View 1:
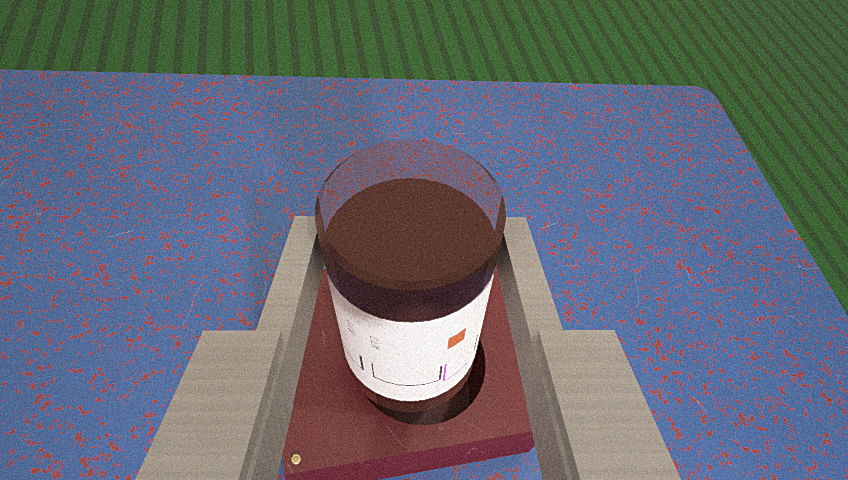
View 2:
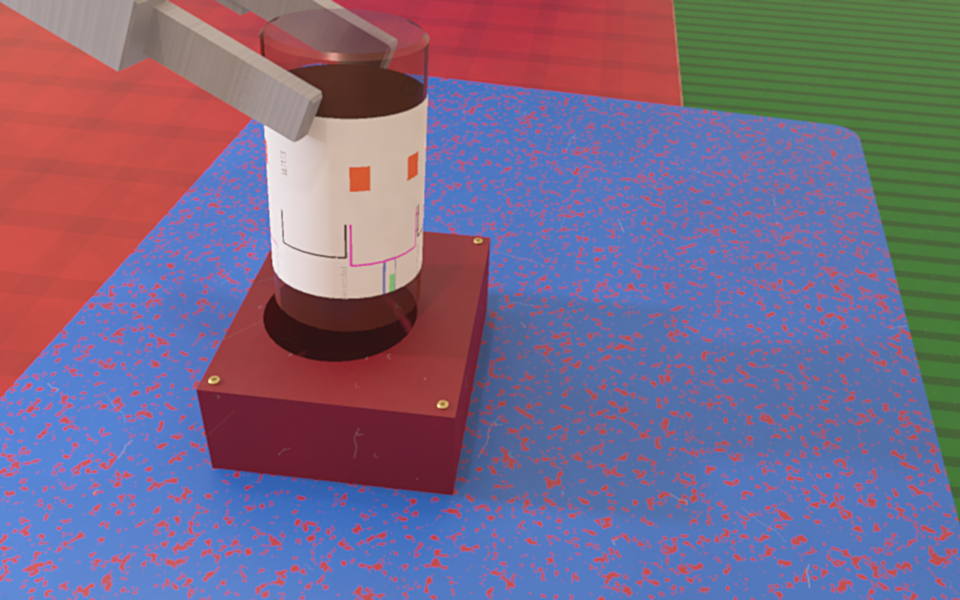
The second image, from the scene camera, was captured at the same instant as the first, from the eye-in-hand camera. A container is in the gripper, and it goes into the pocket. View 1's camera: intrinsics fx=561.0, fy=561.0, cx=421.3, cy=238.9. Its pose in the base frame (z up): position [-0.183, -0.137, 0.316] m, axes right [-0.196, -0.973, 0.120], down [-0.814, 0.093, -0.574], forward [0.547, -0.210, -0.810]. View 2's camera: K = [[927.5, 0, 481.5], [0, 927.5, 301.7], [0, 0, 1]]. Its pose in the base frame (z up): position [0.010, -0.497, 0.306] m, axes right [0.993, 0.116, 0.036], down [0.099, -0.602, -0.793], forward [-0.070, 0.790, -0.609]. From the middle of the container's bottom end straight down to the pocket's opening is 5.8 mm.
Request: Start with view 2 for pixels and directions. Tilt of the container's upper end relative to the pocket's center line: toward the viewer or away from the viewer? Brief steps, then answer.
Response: If it were straight, the container would be seen about 53° from end-on
It's seen about 58° from end-on
Its upper end leans 58 - 53 = 5° away from the viewer, so its leading end points toward the viewer
Final answer: Away
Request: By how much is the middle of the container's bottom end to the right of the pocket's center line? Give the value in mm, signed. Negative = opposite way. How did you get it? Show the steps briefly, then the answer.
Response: Leading end at [348, 294], pocket at [341, 311]
Gap along the axis ≈ 5.8 mm
Pushed straight in, it lands at [349, 304]
Its miss has a component of 8.7 px to the right
Scale that way ≈ 2.32 px/mm
Offset = 8.7 / 2.32 = 3.8 mm
Final answer: 3.8
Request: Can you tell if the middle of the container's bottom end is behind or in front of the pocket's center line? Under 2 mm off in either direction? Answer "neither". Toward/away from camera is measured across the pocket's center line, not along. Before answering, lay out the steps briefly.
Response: View 2: leading end at [348, 294], pocket at [341, 311]
View 1: leading end at [410, 350], pocket at [420, 358]
Let g be the gap along the axis, d the offset away from view 2's camera, and s the offset to the right in view 2
s ≈ 3.7 mm
In view 2 it looks 7.3 mm out along the axis: 0.79 g + 0.62 d = 7.3
In view 1 it looks 2.2 mm out along the axis: 0.41 g - 0.61 d + 0.67 s = 2.2
Solving: g = 5.8 mm, d = 4.4 mm
Final answer: Behind
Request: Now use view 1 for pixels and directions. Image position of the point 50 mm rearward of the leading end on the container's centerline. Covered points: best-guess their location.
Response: [410, 300]
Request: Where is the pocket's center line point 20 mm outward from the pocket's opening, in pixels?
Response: [425, 341]
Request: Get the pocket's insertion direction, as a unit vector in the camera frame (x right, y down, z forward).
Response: [-0.12, 0.57, 0.81]
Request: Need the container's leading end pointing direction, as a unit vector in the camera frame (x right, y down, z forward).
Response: [-0.02, 0.58, 0.82]
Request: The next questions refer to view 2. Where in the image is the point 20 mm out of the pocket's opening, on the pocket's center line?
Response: [338, 274]
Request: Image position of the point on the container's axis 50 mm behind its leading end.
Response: [347, 189]
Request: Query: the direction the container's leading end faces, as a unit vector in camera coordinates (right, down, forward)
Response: [-0.07, 0.85, 0.53]
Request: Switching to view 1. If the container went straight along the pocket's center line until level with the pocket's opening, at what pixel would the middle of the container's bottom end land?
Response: [409, 355]
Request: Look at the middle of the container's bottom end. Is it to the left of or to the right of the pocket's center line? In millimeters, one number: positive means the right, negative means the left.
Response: -5.8
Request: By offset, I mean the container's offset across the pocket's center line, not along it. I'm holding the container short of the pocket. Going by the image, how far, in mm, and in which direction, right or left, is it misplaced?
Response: 5.8 mm, left
